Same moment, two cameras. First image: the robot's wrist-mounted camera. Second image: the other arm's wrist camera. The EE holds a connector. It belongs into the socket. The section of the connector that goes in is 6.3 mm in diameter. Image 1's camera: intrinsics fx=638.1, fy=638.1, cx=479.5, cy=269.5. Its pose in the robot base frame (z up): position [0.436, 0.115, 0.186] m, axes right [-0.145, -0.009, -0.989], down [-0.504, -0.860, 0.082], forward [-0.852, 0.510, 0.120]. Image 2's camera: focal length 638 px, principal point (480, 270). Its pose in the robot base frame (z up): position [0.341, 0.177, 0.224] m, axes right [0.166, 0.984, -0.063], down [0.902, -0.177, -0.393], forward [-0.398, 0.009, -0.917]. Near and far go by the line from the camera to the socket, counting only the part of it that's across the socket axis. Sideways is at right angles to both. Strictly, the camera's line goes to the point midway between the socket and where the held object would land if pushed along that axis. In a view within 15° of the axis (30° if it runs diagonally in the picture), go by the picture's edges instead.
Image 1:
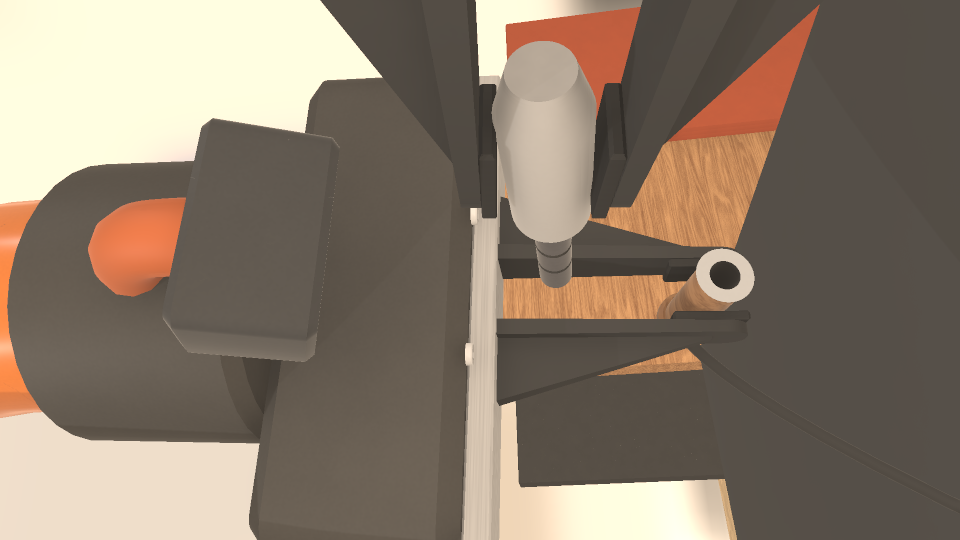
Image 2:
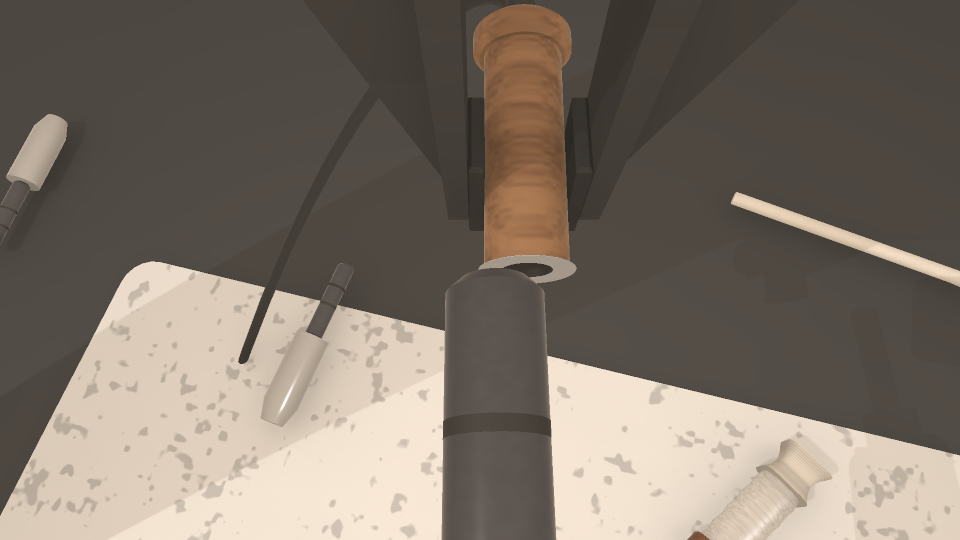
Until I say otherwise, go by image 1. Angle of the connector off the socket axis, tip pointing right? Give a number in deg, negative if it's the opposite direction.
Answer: 5

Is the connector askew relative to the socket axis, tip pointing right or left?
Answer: right

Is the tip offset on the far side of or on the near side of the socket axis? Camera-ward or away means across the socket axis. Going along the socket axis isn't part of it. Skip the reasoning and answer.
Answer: near side

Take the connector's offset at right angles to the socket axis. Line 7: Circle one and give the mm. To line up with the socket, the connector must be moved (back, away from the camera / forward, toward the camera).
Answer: Back, away from the camera, 24.0 mm

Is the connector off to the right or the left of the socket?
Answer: It's off to the left.

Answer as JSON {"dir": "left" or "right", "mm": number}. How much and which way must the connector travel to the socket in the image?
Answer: {"dir": "right", "mm": 29.3}

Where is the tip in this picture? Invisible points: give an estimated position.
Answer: (555, 274)

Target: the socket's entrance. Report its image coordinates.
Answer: (725, 275)

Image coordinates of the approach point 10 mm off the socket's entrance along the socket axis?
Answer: (741, 258)

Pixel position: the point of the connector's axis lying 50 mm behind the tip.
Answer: (545, 134)

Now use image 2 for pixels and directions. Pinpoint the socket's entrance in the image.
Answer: (527, 270)

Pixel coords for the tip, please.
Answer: (494, 281)

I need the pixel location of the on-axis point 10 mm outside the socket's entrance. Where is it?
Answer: (528, 348)

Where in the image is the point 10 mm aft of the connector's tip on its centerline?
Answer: (497, 439)

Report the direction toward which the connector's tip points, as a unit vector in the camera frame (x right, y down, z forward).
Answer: [-0.01, -0.92, 0.39]

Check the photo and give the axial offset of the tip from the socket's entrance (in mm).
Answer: 12.1 mm

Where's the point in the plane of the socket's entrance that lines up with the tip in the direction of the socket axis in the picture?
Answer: (493, 115)

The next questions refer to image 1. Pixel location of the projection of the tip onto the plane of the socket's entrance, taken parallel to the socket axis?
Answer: (551, 294)

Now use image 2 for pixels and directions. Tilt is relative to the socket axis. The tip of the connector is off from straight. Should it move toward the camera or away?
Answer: toward

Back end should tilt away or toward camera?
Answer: away
